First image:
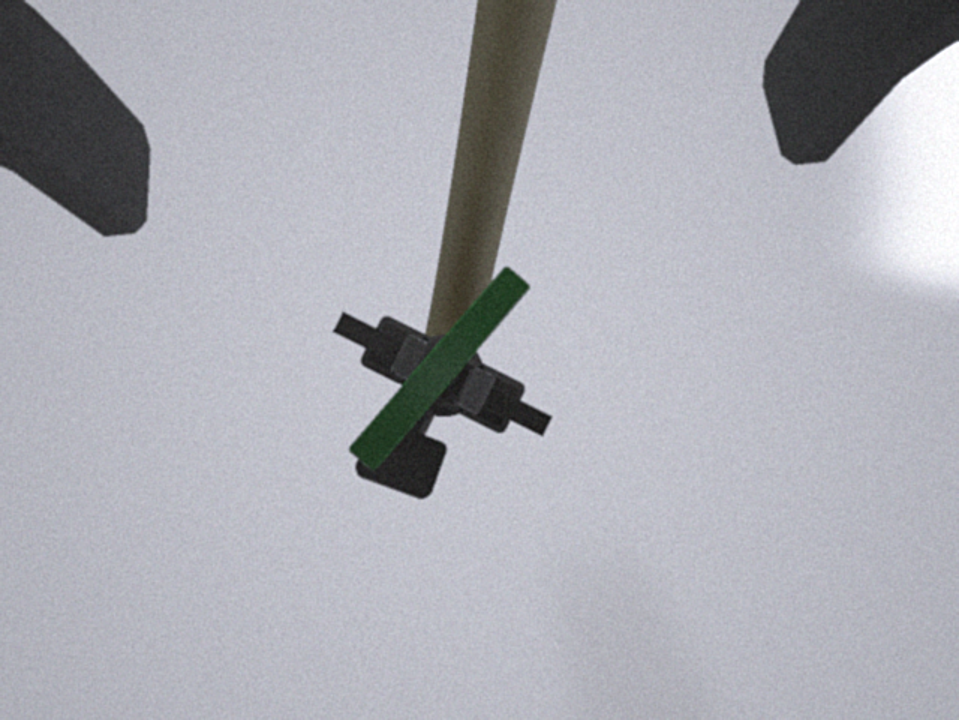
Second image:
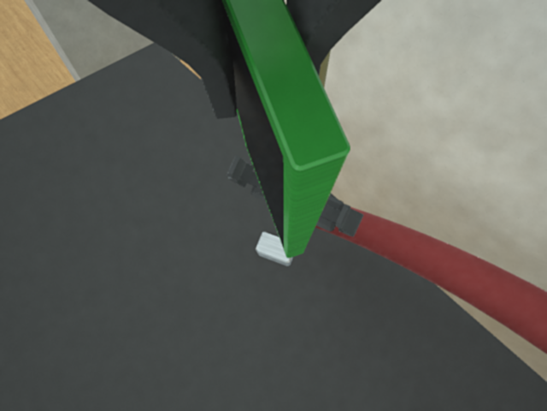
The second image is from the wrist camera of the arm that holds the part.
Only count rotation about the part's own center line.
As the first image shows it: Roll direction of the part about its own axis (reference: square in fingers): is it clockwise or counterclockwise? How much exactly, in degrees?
clockwise, 14°
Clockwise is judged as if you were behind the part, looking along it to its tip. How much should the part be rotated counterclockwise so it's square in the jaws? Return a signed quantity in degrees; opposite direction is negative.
-14
